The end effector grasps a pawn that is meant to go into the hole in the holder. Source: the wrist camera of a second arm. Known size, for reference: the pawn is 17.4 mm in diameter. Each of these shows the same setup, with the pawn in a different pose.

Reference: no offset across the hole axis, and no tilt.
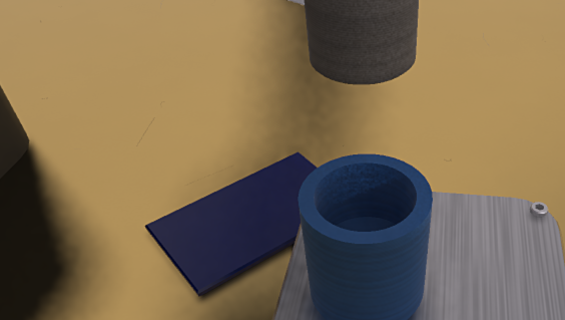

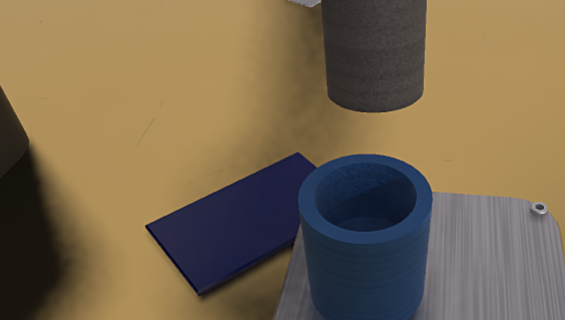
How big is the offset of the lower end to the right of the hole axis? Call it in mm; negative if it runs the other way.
2.1
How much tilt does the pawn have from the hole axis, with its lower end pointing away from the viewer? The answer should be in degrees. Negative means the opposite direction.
-9
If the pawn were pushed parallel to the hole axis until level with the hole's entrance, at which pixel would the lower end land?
(375, 180)
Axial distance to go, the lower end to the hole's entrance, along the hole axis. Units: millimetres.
20.5 mm

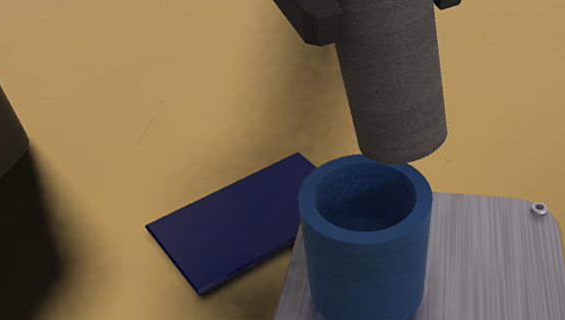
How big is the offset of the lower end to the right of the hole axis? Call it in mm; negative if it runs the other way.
7.3
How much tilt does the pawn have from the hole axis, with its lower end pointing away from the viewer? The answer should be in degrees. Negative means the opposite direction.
-3
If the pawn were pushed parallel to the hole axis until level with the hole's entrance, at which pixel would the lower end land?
(401, 180)
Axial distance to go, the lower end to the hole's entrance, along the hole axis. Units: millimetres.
10.5 mm

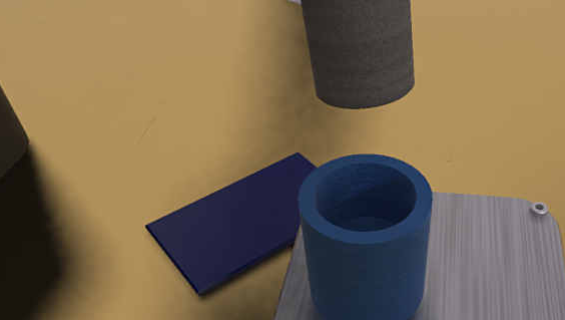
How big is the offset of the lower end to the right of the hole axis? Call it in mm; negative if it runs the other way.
0.4
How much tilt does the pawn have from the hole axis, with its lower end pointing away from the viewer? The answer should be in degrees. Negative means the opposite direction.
-9
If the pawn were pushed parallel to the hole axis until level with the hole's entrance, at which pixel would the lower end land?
(366, 188)
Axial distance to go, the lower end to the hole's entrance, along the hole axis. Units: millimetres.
23.1 mm

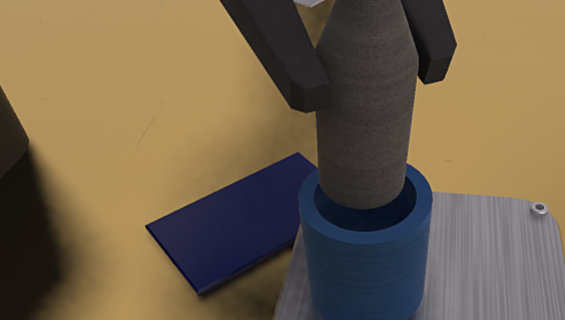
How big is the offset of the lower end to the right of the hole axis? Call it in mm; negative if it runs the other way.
-0.7
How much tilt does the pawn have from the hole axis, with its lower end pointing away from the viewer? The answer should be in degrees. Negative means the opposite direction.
5
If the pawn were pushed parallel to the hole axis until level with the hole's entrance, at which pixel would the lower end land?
(361, 186)
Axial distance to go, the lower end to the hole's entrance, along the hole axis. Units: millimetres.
2.0 mm

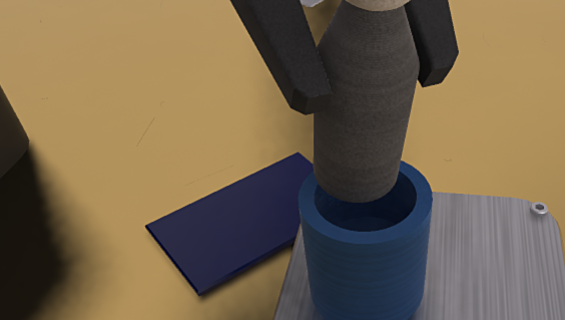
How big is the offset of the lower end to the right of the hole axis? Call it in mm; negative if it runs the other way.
-1.8
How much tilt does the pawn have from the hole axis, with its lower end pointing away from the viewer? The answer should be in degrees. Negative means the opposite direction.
11
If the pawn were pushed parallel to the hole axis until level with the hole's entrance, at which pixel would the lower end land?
(355, 178)
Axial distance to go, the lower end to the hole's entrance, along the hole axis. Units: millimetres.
2.3 mm

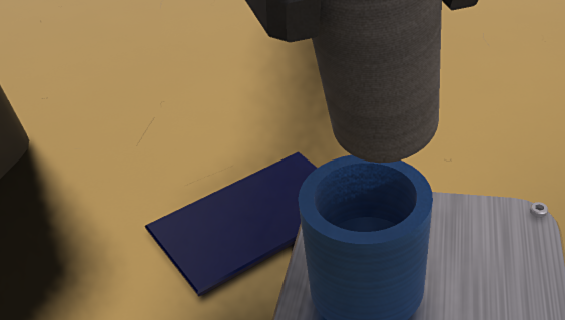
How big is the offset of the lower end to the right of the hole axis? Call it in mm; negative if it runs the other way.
3.6
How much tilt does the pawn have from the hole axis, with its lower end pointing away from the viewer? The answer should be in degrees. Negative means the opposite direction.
15
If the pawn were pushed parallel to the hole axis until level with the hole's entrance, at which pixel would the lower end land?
(383, 222)
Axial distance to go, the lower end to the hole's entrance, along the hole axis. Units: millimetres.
23.1 mm

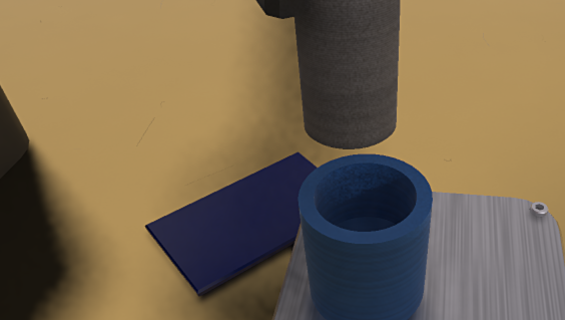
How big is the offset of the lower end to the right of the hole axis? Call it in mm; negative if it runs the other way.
-2.5
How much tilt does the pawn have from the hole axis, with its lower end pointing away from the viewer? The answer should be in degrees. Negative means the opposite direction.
-4
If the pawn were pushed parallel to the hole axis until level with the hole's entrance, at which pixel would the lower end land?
(352, 183)
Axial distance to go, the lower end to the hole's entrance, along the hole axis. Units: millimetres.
14.2 mm
